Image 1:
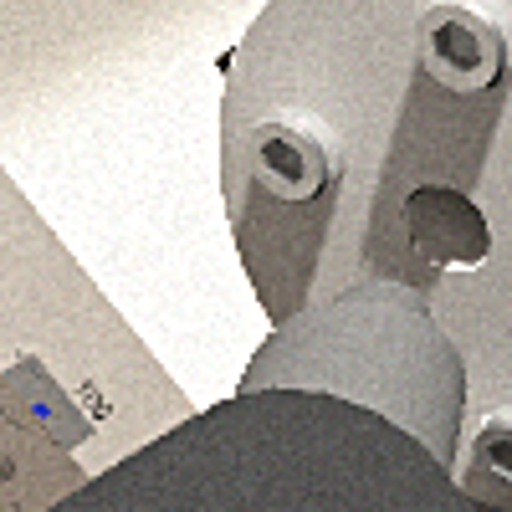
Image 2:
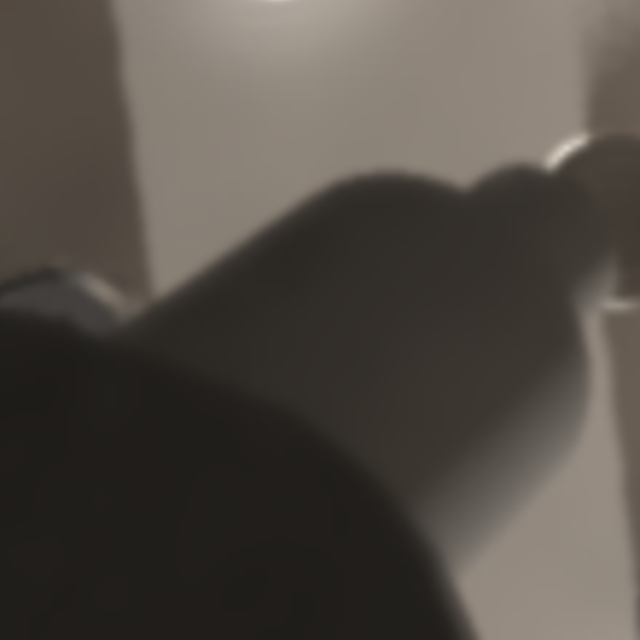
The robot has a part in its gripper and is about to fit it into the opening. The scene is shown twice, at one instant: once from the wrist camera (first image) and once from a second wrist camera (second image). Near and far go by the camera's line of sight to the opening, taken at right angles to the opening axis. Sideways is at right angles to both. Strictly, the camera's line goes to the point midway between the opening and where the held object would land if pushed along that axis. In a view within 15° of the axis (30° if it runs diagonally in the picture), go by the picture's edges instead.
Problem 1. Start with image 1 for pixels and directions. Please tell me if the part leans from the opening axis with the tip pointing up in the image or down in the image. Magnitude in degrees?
Up, 18 degrees

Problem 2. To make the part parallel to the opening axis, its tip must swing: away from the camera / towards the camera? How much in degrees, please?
Towards, 23 degrees

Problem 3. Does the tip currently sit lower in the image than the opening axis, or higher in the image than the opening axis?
Lower
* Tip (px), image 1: (379, 320)
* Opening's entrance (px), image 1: (446, 229)
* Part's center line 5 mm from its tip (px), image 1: (365, 364)
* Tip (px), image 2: (541, 243)
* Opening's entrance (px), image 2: (616, 218)
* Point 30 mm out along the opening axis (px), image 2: (519, 413)
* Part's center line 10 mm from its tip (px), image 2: (376, 385)
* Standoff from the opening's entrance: 9.1 mm
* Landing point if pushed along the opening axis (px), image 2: (568, 201)
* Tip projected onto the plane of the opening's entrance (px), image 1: (463, 251)

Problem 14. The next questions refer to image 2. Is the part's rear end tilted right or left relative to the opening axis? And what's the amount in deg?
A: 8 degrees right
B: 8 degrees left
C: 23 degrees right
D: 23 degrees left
D

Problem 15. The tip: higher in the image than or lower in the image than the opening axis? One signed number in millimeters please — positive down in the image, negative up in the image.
-0.7

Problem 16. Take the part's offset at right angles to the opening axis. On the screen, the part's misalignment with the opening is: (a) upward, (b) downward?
(a) upward
